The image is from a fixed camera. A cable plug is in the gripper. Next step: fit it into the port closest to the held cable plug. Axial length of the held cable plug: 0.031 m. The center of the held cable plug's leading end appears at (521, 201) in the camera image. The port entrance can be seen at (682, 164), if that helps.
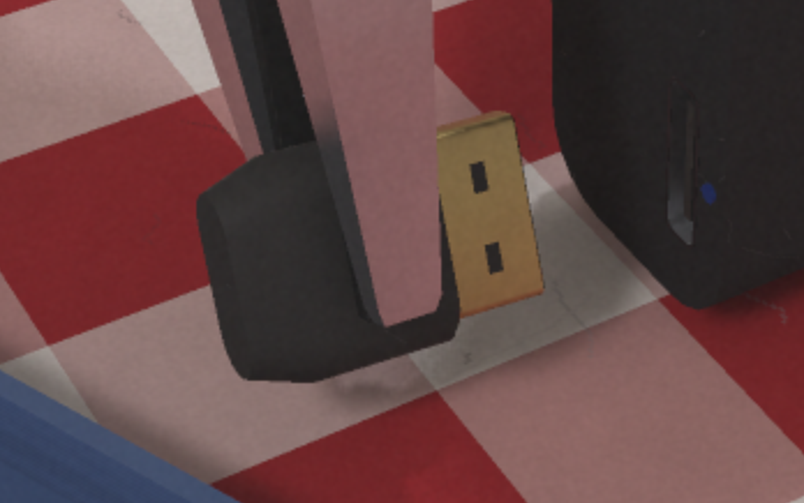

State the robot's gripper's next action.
Swing the cable plug's tail end 4 degrees toward the bottom of the picture, pivoting on its tip. Twist it 27 degrees clockwise, as seen from its tail end. Move the cable plug 2.2 mm toward the bottom of the picture and 2.6 mm nearer to the camera. Then guide it straight in.

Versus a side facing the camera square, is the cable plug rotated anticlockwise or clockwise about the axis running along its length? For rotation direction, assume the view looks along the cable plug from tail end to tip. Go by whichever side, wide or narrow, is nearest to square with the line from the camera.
clockwise

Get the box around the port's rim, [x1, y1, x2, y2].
[667, 82, 697, 244]

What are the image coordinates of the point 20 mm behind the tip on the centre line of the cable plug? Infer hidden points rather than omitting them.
(333, 256)

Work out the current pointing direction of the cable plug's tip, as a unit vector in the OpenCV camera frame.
[0.89, -0.25, 0.39]

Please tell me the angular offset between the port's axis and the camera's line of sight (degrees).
64

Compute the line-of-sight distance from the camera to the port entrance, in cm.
25.2 cm

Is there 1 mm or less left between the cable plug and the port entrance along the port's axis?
no

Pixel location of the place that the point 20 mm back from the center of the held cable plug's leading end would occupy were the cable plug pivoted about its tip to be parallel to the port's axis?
(338, 271)

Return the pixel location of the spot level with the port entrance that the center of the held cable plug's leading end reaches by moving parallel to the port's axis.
(663, 147)
